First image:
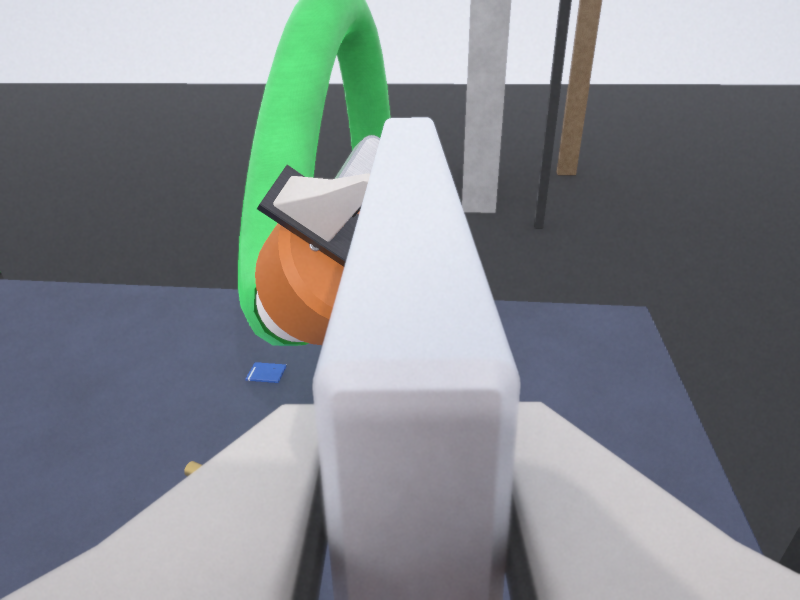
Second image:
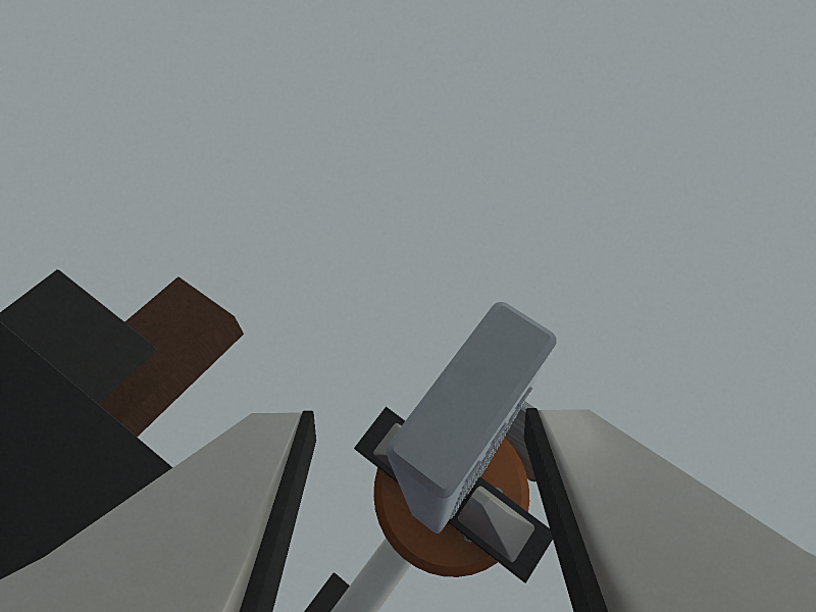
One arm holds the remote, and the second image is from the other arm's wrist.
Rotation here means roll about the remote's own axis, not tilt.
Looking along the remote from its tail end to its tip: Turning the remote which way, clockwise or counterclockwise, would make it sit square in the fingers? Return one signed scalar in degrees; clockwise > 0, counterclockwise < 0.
0.0
